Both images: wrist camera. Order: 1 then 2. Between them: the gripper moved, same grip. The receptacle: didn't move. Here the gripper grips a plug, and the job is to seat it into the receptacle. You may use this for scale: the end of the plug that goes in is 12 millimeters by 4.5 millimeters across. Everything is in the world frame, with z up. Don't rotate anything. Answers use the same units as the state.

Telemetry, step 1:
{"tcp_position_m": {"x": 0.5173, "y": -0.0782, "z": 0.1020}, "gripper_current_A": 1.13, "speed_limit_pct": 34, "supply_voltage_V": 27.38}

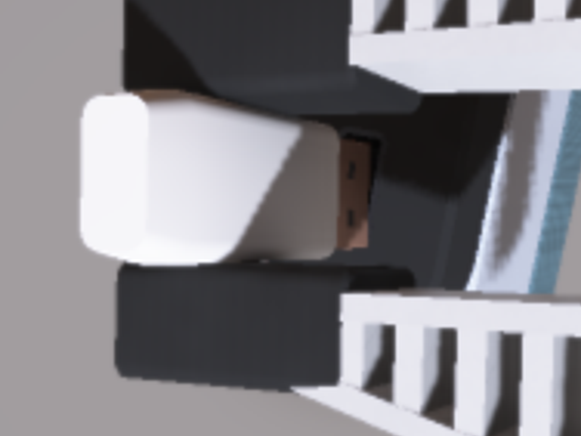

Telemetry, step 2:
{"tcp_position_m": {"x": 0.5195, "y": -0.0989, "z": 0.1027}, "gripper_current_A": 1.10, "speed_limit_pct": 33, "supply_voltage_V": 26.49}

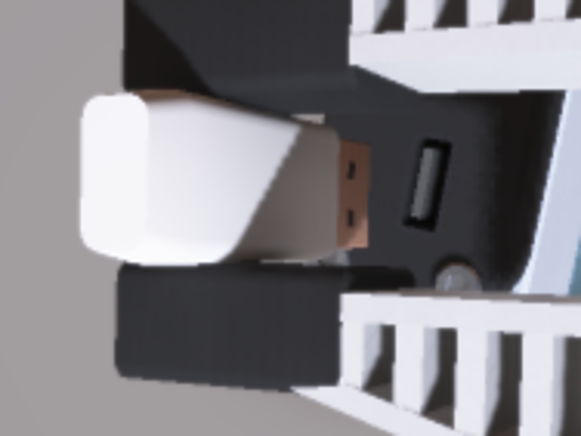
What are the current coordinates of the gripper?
{"x": 0.5195, "y": -0.0989, "z": 0.1027}
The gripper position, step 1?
{"x": 0.5173, "y": -0.0782, "z": 0.1020}
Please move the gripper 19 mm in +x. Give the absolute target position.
{"x": 0.5385, "y": -0.0989, "z": 0.1027}
